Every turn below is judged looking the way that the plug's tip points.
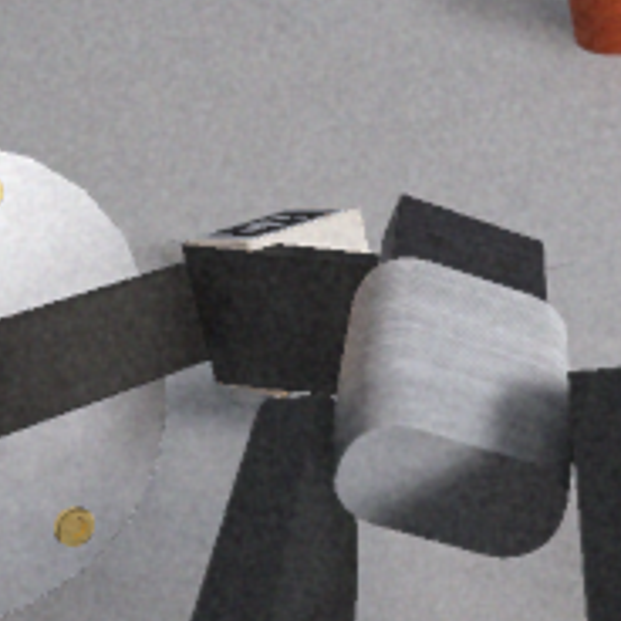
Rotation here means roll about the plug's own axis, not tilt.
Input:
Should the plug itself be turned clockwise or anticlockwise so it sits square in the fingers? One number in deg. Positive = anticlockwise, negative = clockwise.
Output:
+27
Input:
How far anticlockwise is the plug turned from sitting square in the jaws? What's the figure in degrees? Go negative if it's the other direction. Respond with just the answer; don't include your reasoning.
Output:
-27
